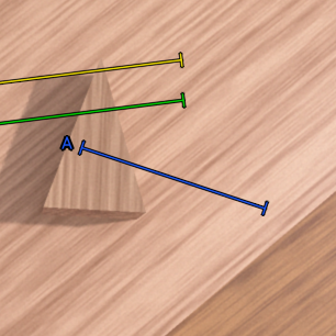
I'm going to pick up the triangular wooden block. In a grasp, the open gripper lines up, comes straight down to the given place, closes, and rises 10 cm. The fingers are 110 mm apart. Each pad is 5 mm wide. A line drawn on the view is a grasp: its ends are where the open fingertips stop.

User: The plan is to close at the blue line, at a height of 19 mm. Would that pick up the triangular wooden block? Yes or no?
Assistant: No
